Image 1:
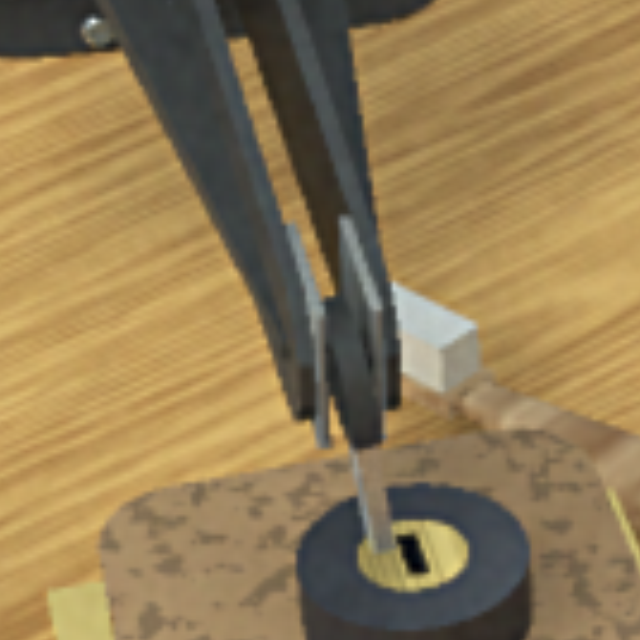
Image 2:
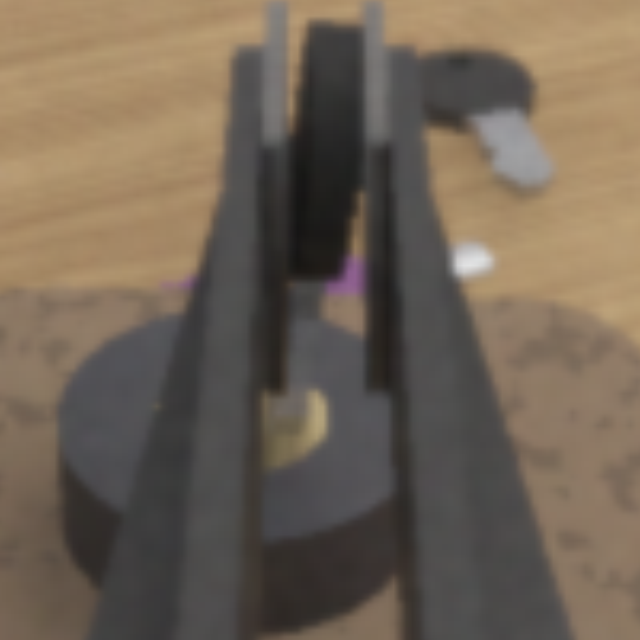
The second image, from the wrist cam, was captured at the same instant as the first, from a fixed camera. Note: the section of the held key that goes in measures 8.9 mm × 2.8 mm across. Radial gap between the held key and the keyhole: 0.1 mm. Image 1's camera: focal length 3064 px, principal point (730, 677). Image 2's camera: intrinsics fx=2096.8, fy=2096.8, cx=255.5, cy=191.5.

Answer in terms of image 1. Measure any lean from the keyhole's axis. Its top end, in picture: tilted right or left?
left
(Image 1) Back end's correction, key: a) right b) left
a
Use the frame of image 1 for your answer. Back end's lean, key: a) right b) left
b
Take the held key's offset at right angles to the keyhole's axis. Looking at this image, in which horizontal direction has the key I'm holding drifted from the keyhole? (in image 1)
To the left.
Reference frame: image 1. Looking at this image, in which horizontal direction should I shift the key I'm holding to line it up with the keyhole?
To the right.
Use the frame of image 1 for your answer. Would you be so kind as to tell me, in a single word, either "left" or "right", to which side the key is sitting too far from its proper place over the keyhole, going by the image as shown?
left
